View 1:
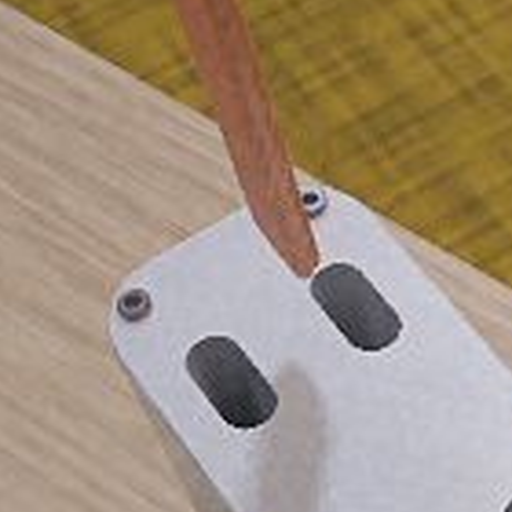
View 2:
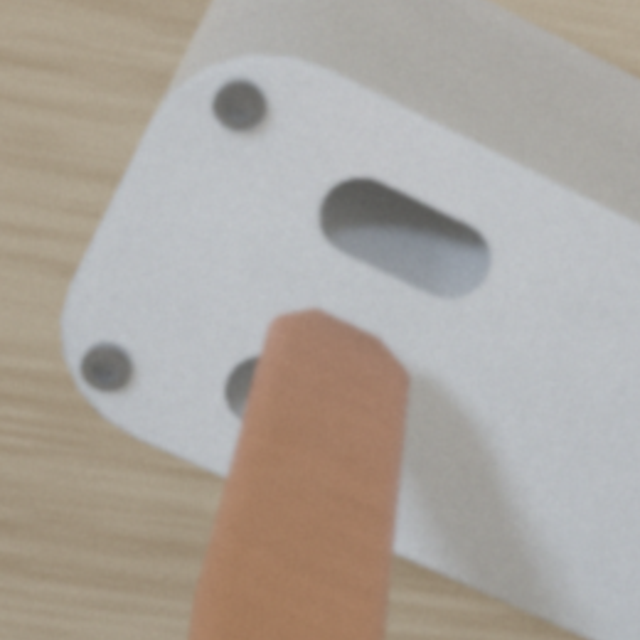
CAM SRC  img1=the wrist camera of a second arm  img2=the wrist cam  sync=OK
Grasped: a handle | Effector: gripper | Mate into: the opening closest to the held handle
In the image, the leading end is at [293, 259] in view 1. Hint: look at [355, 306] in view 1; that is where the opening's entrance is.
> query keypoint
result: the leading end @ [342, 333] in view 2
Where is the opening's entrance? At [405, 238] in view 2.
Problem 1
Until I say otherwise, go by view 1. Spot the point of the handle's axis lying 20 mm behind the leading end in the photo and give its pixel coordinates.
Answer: [253, 141]
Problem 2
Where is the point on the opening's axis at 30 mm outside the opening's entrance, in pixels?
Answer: [310, 138]
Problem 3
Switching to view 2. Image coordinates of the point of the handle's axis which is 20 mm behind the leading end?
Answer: [318, 466]
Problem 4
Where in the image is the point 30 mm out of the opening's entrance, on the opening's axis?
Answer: [390, 412]
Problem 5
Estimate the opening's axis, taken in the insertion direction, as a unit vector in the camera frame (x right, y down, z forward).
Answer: [-0.03, -0.37, 0.93]
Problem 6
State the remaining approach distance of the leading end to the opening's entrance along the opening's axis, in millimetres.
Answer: 11.0 mm
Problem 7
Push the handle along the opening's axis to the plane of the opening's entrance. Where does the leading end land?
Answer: [351, 275]
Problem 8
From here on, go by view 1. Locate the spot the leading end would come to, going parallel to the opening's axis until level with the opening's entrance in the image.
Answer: [310, 314]
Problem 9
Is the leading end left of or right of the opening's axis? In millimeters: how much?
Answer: 5.4 mm left
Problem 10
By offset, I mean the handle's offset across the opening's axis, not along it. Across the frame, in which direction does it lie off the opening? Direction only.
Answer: left
